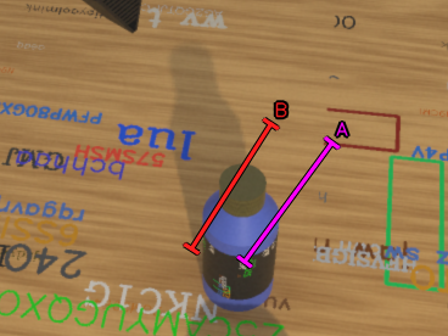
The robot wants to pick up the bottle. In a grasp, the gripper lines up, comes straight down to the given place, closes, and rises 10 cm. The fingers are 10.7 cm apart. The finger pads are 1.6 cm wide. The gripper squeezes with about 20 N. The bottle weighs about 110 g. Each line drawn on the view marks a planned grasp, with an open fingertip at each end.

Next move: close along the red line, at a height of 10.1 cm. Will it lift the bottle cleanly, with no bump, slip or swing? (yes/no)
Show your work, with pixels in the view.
Open fingertips: [191, 248] and [270, 124]
Way in: clear.
The fingers overlap it by 0.9 cm from their tips.
Width at the pads: 2.7 cm
Once gripped, the pads press on it head-on.
Weight: about 110 g
Center of mass: [239, 241], 0.8 cm horizontally from the middle of where it's gripped
The pads can hold that.
Answer: yes
